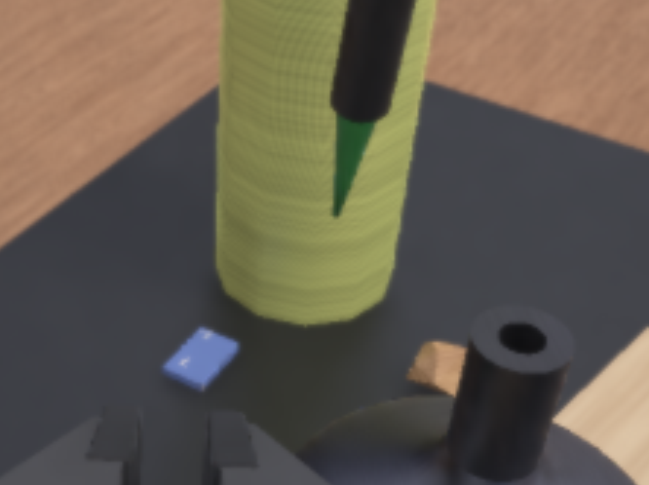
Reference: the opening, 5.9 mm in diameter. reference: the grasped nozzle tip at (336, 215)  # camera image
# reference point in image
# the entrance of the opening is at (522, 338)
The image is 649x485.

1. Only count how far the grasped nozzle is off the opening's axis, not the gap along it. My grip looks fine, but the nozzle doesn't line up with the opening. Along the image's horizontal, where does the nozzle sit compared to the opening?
To the left of it.
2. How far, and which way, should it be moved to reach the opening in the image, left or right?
26.0 mm right
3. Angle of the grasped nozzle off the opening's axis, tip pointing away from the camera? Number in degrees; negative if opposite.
9.2
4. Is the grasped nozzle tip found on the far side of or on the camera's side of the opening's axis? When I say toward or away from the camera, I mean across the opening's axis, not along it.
far side
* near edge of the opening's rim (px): (521, 353)
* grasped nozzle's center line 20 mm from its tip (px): (360, 101)
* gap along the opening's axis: 3.4 mm
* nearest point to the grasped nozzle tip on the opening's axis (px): (527, 317)
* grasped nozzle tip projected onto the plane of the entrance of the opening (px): (333, 234)
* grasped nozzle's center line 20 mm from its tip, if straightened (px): (351, 84)
